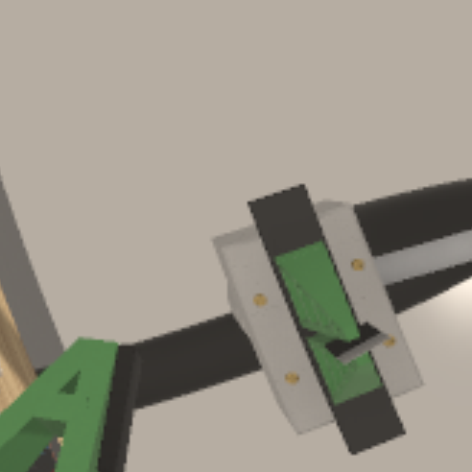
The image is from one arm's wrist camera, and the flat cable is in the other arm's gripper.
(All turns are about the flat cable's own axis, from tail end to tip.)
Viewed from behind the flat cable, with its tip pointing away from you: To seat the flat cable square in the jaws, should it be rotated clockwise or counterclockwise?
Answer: Counterclockwise

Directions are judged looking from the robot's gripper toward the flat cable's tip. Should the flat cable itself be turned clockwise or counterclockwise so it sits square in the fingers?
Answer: Counterclockwise
